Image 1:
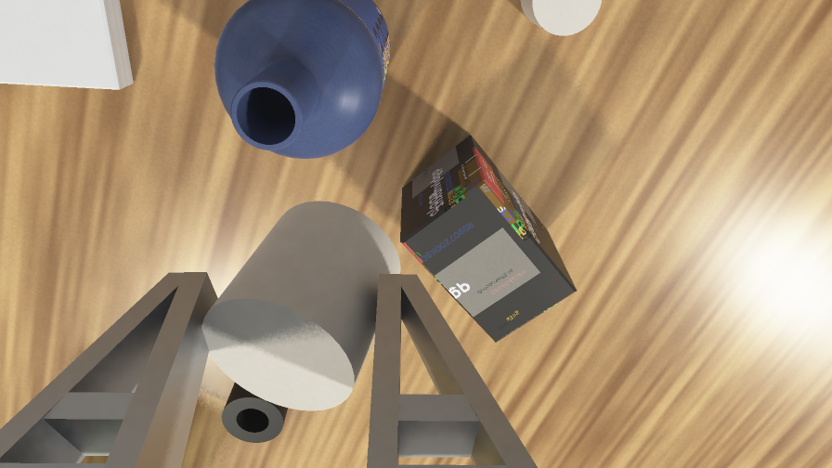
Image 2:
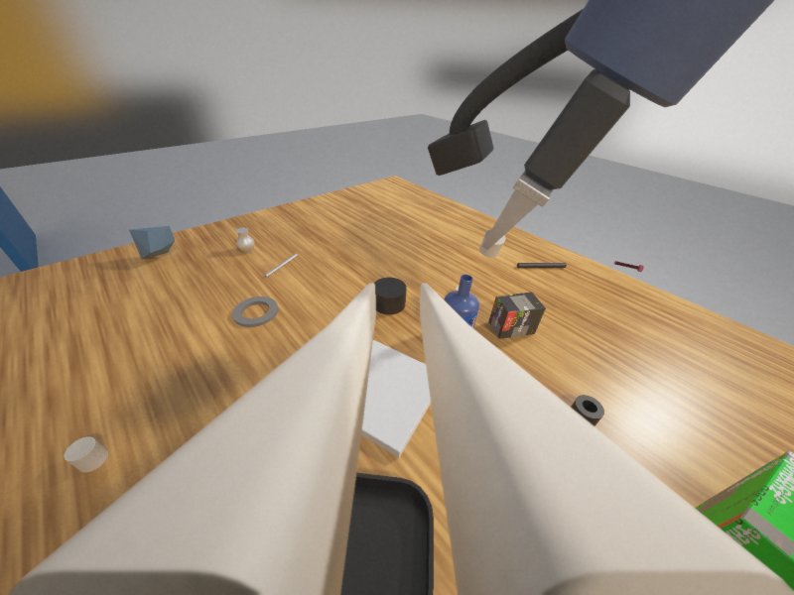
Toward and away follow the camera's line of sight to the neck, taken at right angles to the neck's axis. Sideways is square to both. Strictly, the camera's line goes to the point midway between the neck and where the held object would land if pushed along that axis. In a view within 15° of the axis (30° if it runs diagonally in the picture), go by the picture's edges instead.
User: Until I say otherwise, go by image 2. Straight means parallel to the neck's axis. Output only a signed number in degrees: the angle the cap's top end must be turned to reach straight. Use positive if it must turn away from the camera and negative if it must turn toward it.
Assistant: 17
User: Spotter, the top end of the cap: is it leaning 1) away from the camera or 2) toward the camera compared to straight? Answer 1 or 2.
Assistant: 2
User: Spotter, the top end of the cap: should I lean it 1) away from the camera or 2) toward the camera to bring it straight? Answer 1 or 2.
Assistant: 1
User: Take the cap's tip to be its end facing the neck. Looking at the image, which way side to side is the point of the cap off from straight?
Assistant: Left
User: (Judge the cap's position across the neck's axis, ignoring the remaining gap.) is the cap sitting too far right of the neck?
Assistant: yes
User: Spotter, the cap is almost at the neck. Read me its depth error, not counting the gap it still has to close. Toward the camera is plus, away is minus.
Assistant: -11 mm
